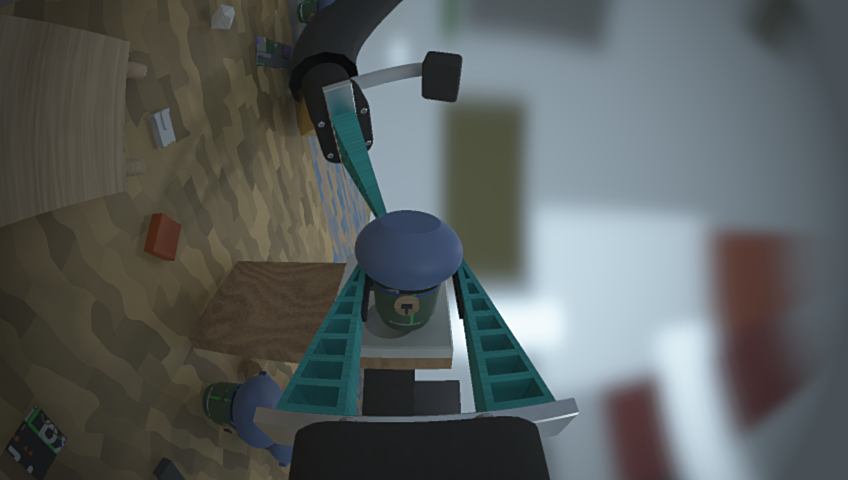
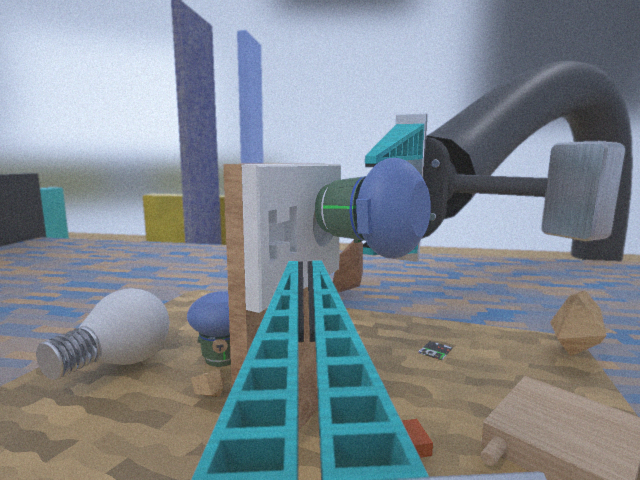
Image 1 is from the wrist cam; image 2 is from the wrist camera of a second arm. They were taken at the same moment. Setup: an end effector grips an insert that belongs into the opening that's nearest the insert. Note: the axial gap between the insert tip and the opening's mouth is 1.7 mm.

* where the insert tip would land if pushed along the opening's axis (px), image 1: (404, 317)
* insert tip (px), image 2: (328, 208)
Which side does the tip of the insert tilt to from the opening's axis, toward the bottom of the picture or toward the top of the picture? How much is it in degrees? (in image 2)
down, 3°
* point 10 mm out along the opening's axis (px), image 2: (342, 222)
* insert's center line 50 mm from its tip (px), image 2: (420, 208)
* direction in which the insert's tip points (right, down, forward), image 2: [-0.82, -0.05, 0.57]
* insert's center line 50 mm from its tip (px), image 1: (410, 221)
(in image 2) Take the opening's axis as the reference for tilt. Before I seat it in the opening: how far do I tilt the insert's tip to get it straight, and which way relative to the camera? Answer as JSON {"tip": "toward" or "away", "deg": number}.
{"tip": "toward", "deg": 7}
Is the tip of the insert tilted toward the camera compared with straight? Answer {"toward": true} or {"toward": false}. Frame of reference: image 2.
{"toward": false}
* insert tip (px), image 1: (404, 315)
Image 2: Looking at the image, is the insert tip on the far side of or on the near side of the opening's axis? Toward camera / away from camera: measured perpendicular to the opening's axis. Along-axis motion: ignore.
near side
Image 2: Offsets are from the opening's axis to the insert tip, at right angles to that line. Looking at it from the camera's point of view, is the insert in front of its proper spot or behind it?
front
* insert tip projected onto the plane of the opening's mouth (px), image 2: (325, 208)
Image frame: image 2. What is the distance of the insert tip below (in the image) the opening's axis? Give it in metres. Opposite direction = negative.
-0.0068
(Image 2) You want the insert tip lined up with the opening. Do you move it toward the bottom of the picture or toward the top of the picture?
down
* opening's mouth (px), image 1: (390, 318)
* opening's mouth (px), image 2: (325, 221)
